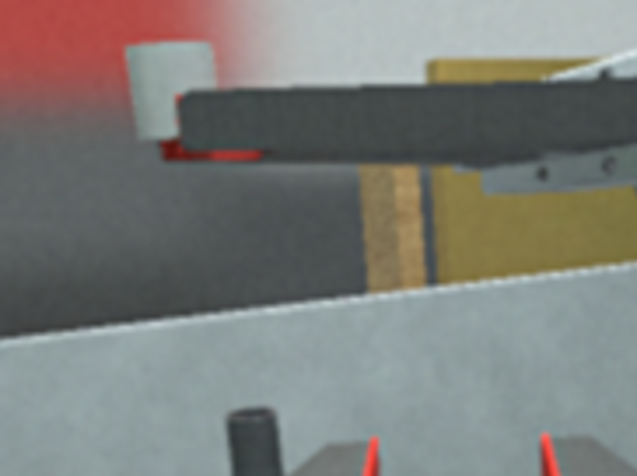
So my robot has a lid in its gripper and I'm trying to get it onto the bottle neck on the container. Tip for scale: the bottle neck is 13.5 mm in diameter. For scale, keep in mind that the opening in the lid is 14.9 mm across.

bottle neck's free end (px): (251, 412)
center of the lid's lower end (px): (181, 137)
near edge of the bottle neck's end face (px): (252, 418)
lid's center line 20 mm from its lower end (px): (169, 48)
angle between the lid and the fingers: 93°
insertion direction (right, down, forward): [0.06, 0.97, 0.24]
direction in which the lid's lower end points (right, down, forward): [0.06, 0.95, 0.29]
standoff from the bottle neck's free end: 69 mm
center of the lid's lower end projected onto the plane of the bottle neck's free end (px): (216, 419)
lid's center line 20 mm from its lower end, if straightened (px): (170, 48)

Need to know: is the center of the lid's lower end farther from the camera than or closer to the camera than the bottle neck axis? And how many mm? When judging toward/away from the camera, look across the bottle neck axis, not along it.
Hard to tell from this view: somewhere between 5 mm closer and 12 mm farther. I'd look again from closer, or from another side.

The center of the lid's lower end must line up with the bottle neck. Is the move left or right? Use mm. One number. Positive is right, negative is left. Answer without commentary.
+9

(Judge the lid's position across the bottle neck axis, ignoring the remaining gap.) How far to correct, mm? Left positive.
-9 mm
